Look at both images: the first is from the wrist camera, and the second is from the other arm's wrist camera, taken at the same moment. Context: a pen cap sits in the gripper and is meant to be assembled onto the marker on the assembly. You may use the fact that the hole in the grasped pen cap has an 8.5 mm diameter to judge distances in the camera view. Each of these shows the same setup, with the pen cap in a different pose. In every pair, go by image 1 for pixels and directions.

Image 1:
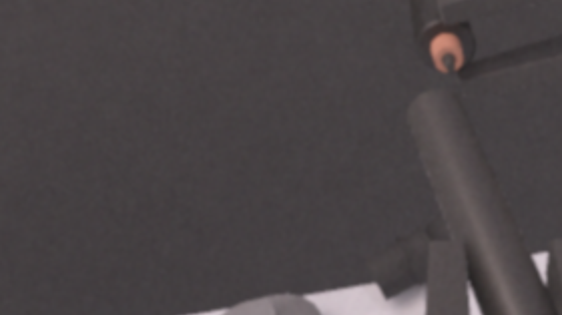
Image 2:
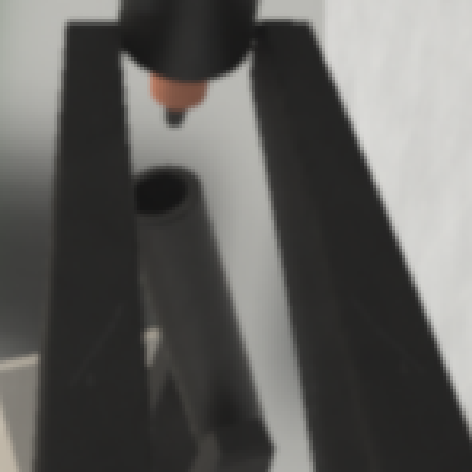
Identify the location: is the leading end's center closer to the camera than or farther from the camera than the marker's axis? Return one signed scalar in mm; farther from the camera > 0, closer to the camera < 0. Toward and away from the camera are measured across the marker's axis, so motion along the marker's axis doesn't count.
0.4
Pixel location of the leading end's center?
[433, 110]
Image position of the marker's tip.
[450, 67]
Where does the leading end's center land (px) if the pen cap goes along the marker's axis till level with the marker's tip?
[428, 73]

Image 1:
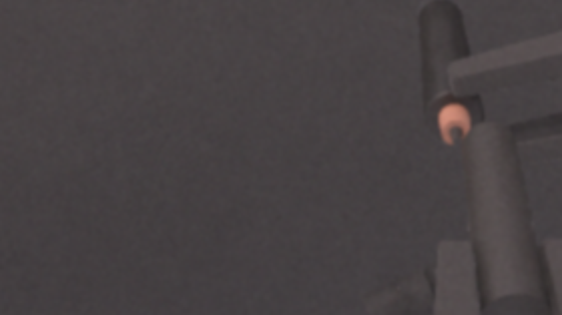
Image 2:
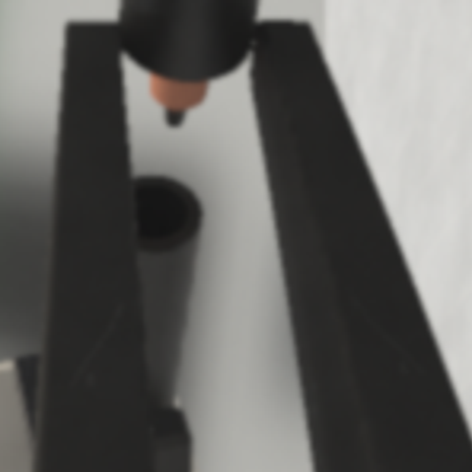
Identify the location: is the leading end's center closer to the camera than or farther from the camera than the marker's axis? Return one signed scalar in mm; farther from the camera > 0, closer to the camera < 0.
-2.4
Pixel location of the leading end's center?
[488, 145]
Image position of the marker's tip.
[457, 142]
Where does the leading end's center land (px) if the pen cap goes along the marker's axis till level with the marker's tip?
[485, 128]

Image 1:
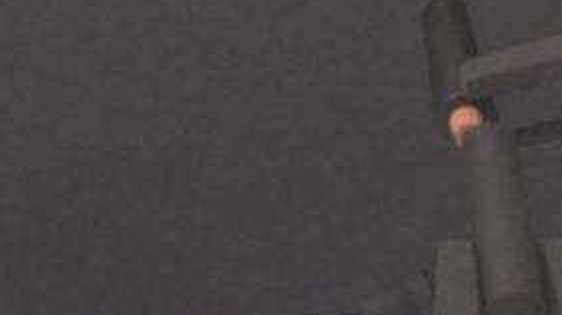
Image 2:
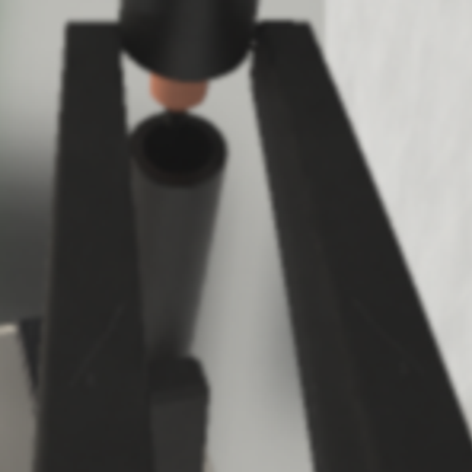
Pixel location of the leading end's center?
[488, 145]
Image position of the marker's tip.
[471, 147]
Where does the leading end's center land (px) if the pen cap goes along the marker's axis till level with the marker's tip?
[488, 144]
